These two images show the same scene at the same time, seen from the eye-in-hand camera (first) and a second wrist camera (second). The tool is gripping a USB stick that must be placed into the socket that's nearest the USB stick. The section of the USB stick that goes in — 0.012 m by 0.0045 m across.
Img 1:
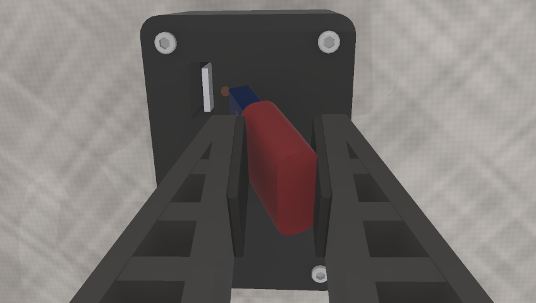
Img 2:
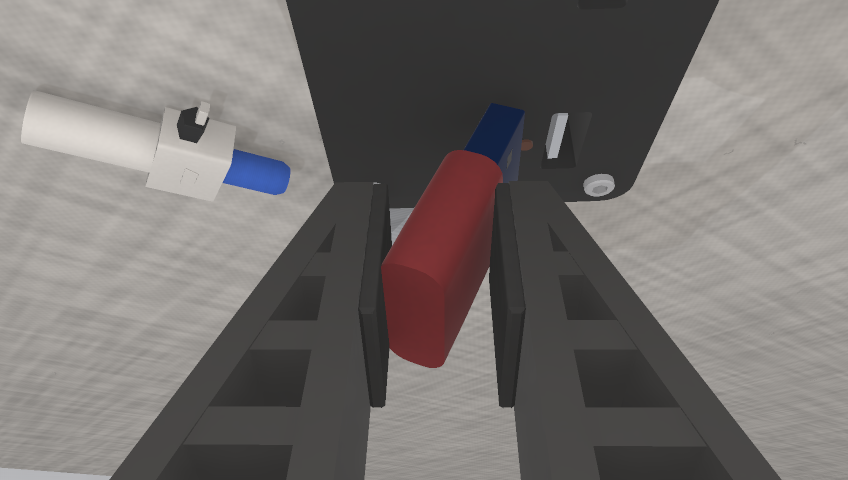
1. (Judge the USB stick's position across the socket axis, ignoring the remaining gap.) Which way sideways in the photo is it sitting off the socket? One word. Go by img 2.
left

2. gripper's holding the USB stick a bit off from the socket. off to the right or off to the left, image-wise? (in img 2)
to the left

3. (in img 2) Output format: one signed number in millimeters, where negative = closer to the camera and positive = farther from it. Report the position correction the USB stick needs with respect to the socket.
6

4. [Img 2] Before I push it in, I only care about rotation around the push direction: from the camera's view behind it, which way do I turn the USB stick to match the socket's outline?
Clockwise

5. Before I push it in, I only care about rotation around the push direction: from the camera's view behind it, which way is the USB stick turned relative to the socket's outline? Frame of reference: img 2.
Counterclockwise

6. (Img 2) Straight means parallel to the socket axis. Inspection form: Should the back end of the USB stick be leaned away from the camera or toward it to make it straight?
The back end should be leaned 18.8° away from the camera.

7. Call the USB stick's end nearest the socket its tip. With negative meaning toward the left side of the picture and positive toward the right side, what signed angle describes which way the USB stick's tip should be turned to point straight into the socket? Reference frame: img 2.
-20.8°
